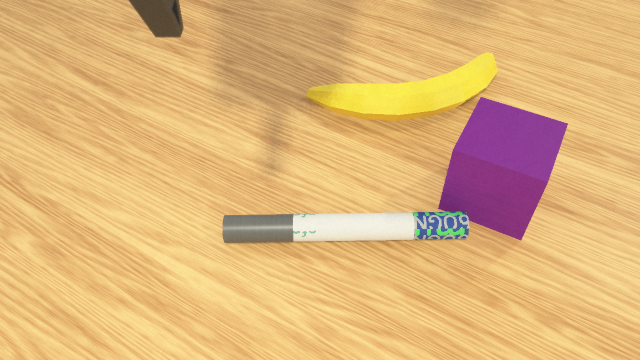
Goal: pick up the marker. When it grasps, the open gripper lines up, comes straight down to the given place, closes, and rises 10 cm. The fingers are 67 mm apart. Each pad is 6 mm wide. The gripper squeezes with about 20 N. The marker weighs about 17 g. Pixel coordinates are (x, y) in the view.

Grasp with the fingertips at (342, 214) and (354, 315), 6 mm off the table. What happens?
It's held firmly, and lifts cleanly.
